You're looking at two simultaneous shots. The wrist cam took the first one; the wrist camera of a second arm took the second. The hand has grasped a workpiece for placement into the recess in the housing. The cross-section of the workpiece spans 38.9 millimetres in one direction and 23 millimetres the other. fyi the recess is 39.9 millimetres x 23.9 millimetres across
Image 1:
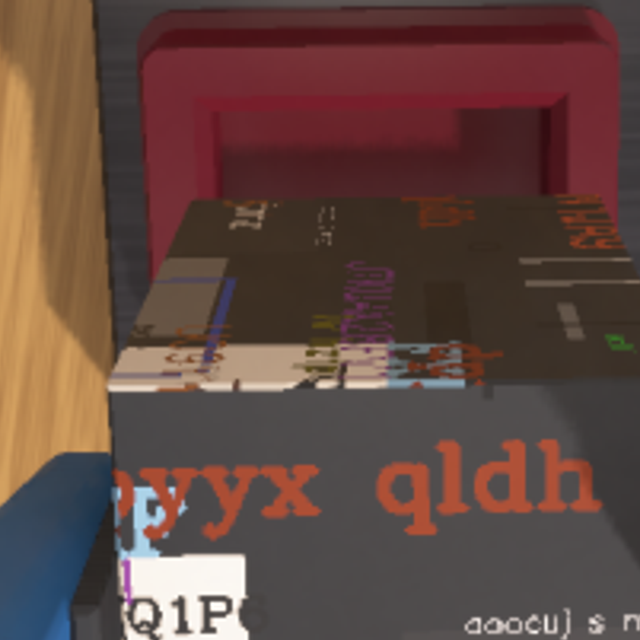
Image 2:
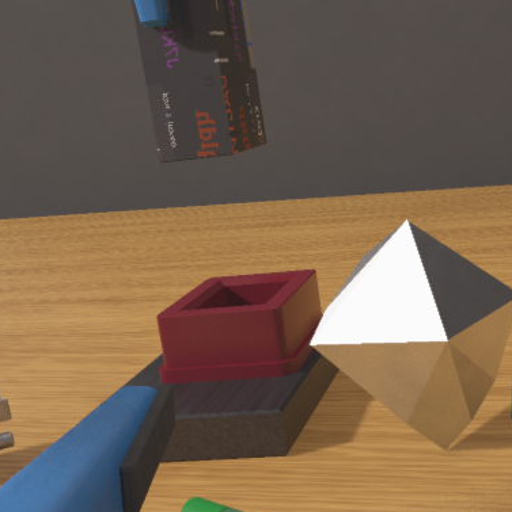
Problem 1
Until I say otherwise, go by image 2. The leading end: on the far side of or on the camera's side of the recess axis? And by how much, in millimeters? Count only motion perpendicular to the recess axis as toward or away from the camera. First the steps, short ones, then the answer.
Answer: Leading end at [216, 153], recess at [240, 291]
Gap along the axis ≈ 45.0 mm
Pushed straight in, it lands at [237, 291]
Its miss has a component of 0.2 px towards the camera
Scale that way ≈ 0.6 px/mm
Offset = 0.2 / 0.6 = 0.3 mm
Final answer: 0.3 mm to the camera's side
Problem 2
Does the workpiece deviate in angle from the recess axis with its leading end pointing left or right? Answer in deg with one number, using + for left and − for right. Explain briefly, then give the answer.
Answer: Leading end at [216, 153]
30 mm back along its center line: [200, 54]
If it were straight, that would be at [200, 54]
The difference has a component of 0.7 px left
At about 3.29 px/mm, that's 0.7 / 3.29 = 0.2 mm
Its rear end leans asin(0.2 / 30) = 0° that way
Final answer: 0
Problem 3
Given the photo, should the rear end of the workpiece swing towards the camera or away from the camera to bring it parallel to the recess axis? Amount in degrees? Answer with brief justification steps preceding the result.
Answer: If it were straight, the workpiece would be seen about 86° from end-on
It's seen about 87° from end-on
Its rear end leans 87 - 86 = 1° away from the camera, so its leading end points towards the camera
Final answer: 1° towards
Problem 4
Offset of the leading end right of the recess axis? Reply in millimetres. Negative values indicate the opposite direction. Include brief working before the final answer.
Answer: Leading end at [216, 153], recess at [240, 291]
Gap along the axis ≈ 45.0 mm
Pushed straight in, it lands at [237, 291]
Its miss has a component of 3.1 px left
Scale that way ≈ 3.08 px/mm
Offset = 3.1 / 3.08 = 1.0 mm
Final answer: -1.0
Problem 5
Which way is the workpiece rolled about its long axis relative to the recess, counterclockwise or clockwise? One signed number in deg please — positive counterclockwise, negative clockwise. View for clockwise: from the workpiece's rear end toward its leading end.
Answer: 0
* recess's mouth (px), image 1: [383, 212]
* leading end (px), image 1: [397, 312]
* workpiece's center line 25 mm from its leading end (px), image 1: [399, 388]
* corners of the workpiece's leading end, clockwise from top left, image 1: [191, 199], [598, 193], [595, 421], [202, 428]
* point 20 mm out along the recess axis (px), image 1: [386, 248]
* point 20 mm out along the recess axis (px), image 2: [231, 230]
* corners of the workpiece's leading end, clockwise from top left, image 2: [160, 163], [200, 151], [267, 144], [233, 154]
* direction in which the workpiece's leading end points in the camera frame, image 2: [0.12, 0.96, 0.26]
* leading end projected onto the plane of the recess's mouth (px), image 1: [389, 219]
